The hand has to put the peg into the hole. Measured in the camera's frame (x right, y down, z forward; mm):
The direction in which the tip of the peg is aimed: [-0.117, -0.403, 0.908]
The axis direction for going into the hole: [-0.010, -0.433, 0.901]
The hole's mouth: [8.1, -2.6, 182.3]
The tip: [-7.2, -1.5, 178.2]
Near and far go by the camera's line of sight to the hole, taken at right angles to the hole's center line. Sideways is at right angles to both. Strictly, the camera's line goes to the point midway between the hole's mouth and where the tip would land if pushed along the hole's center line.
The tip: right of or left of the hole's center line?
left

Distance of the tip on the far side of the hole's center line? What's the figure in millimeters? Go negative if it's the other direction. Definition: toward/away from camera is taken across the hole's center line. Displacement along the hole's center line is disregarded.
-1.2

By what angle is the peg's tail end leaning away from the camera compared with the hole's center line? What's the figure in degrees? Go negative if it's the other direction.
-2

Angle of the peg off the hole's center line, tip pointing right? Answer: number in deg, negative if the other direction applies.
-6
